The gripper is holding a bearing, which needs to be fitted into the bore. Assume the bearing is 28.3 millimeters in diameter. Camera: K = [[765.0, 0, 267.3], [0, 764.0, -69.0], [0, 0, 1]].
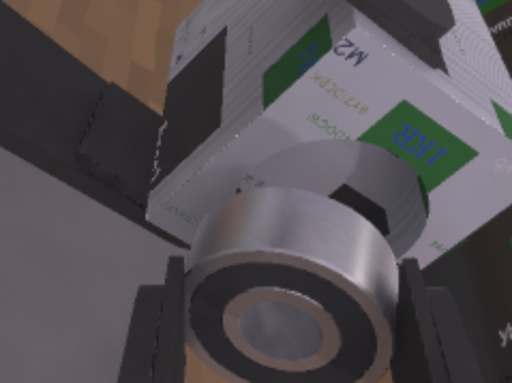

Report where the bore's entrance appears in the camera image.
(330, 214)
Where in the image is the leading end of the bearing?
(293, 266)
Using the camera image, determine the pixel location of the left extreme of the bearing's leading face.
(195, 255)
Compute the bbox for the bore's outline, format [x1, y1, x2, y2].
[231, 138, 428, 280]
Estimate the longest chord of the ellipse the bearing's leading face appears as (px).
208 px
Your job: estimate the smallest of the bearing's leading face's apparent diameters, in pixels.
142 px
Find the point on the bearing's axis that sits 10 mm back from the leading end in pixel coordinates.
(280, 331)
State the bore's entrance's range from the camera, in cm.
11.9 cm
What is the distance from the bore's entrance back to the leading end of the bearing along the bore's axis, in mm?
8 mm
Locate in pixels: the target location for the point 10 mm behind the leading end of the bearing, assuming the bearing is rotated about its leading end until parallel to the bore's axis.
(297, 333)
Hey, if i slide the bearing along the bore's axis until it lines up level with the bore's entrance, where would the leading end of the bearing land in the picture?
(291, 219)
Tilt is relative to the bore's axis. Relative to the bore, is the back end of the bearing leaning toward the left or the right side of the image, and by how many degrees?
Toward the left side, 12 degrees
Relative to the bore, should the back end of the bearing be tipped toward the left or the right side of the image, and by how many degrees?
Toward the right side, 12 degrees
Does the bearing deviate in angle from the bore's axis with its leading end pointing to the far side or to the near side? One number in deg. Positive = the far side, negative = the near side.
2
